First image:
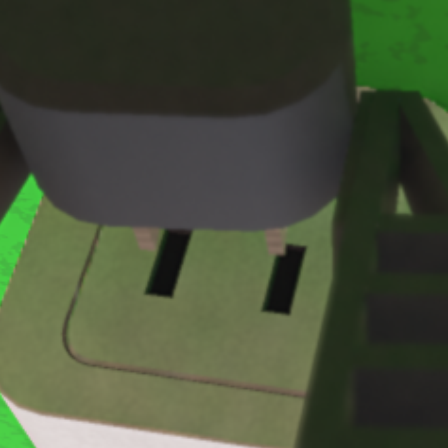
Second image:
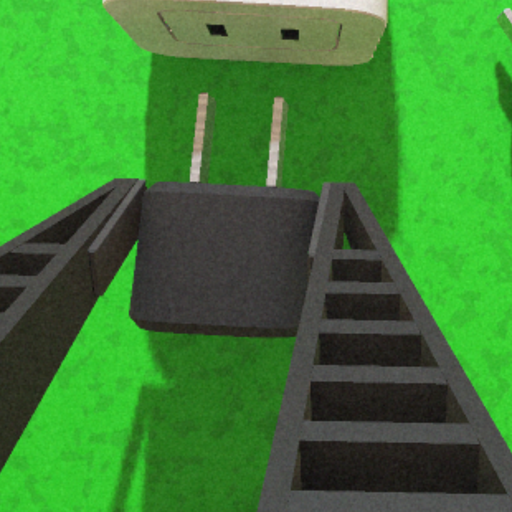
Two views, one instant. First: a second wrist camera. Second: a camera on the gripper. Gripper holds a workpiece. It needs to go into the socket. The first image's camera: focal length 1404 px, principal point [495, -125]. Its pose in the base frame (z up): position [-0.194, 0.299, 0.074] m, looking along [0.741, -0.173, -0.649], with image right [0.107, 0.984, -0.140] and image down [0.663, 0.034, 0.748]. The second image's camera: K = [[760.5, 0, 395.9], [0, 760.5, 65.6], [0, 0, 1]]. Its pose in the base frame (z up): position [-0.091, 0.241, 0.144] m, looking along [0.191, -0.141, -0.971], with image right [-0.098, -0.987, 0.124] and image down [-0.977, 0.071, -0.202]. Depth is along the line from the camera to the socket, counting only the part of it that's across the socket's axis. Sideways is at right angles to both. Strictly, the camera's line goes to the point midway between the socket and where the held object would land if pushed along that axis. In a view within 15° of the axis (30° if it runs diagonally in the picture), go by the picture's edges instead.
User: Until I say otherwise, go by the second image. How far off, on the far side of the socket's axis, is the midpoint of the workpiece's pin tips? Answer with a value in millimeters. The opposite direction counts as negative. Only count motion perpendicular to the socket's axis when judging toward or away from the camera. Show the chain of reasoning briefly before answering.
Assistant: The second image: tip at [245, 97], socket at [253, 32]
The first image: tip at [217, 224], socket at [226, 270]
Let g be the gap along the axis, d the offset away from the second image's camera, and s the offset to the right in the second image
s ≈ -0.7 mm
In the second image it looks 11.3 mm out along the axis: 0.97 g + 0.24 d = 11.3
In the first image it looks 4.5 mm out along the axis: 0.45 g + 0.74 d + 0.5 s = 4.5
Solving: g = 11.8 mm, d = -0.6 mm
Answer: -0.6
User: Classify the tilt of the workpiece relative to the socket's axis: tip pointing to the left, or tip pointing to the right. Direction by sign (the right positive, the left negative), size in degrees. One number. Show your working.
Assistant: Tip at [245, 97]
30 mm back along its center line: [227, 277]
If it were straight, that would be at [232, 277]
The difference has a component of 4.8 px to the left
At about 6.22 px/mm, that's 4.8 / 6.22 = 0.8 mm
Its rear end leans asin(0.8 / 30) = 2° that way, so its tip points to the right
Answer: 2
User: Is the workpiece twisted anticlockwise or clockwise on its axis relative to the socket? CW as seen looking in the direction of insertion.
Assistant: Anticlockwise
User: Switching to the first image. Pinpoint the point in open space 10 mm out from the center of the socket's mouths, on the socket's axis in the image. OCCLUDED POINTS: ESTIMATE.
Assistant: [214, 226]
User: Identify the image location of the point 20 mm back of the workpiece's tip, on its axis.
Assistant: [192, 123]
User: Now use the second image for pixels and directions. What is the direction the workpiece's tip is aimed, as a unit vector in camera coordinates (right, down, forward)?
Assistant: [0.05, -0.97, 0.22]
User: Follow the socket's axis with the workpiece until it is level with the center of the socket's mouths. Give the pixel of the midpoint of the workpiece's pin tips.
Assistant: [249, 31]
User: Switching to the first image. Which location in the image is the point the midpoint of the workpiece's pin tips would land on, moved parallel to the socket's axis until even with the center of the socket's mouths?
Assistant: [231, 275]
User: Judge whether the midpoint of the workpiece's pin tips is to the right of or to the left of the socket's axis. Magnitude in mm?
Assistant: 0.3 mm right
